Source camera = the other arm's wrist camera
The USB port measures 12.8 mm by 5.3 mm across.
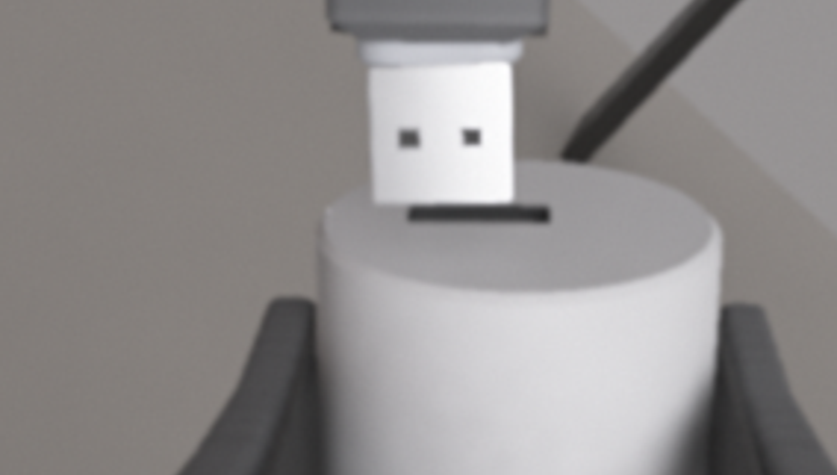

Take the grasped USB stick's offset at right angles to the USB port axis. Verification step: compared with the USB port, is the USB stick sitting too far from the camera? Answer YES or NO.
NO
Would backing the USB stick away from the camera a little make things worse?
No
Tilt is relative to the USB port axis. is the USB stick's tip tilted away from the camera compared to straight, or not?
no
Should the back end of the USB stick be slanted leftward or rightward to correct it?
It should be slanted rightward.
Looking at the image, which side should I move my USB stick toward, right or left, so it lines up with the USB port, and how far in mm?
Right, 3.2 mm
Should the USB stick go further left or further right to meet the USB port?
right
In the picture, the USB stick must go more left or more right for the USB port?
More right
